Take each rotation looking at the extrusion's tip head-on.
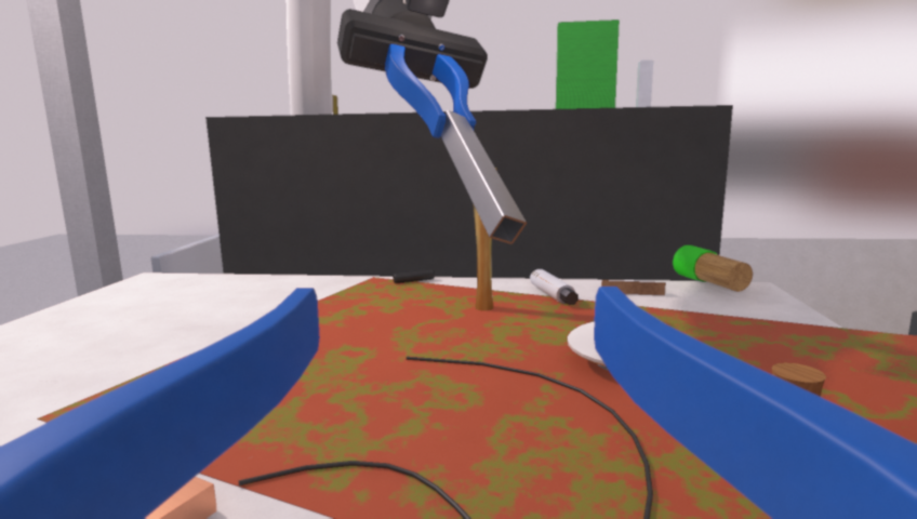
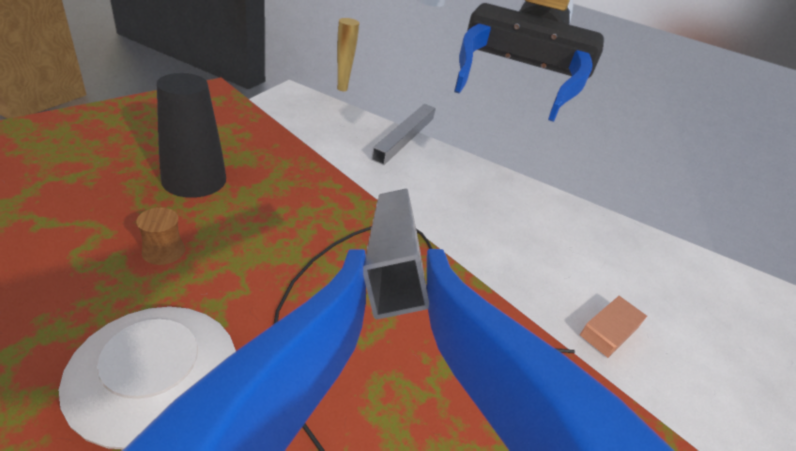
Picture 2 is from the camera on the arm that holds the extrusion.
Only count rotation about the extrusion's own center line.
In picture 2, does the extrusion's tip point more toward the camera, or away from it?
Away

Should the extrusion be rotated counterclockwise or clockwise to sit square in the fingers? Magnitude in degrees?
Counterclockwise, 12.0°
